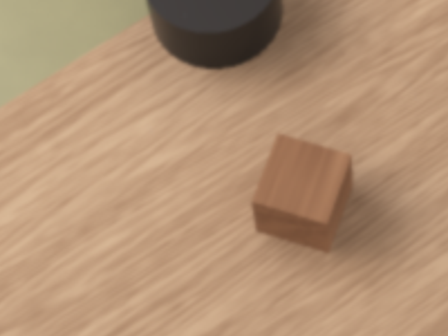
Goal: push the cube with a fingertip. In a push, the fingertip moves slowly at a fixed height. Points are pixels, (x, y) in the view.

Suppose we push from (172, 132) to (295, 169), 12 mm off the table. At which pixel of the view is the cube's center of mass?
(303, 193)

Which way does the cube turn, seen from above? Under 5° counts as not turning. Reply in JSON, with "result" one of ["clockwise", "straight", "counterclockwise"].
{"result": "clockwise"}
